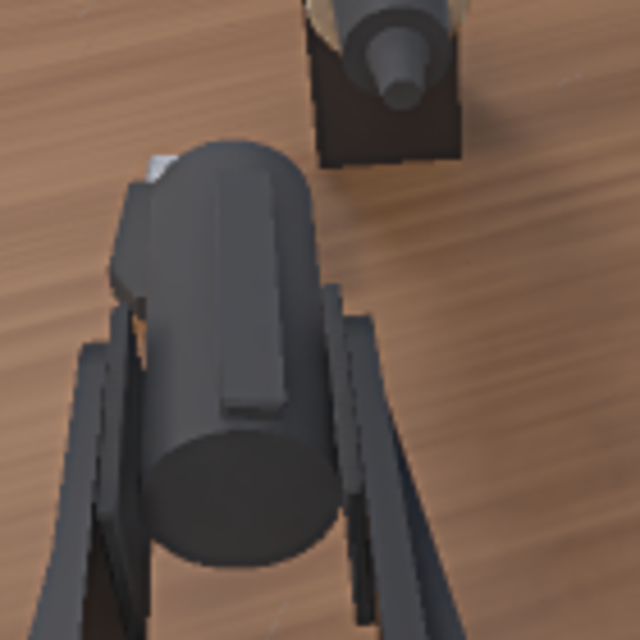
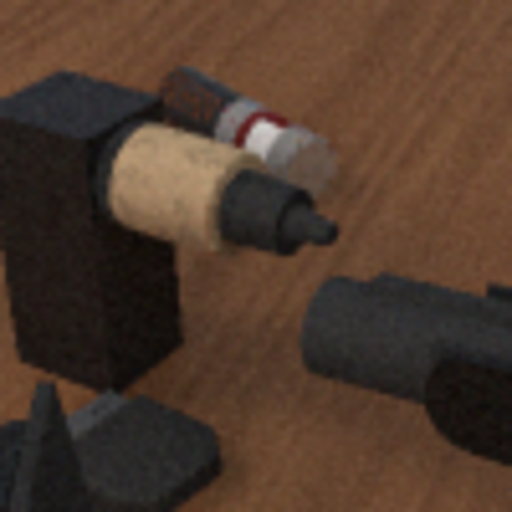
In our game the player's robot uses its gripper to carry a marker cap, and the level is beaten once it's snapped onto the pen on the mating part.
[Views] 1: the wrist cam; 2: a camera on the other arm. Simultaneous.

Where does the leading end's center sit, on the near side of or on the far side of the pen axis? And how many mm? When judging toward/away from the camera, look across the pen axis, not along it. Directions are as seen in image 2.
14.3 mm to the near side
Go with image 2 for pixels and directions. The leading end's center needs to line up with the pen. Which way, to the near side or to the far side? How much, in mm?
14.3 mm to the far side
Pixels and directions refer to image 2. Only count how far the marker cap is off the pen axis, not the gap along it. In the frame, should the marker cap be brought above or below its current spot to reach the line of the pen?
Above
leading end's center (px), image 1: [232, 204]
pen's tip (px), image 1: [402, 94]
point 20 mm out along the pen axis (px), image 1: [416, 198]
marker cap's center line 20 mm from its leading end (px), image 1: [235, 315]
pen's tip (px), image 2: [332, 234]
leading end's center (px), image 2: [327, 324]
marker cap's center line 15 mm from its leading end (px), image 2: [397, 343]
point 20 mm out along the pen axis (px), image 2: [419, 262]
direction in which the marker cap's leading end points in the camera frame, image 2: [-0.88, -0.20, 0.42]
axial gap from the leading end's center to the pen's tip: 12.7 mm
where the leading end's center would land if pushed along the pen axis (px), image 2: [270, 305]
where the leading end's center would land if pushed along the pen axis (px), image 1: [233, 139]
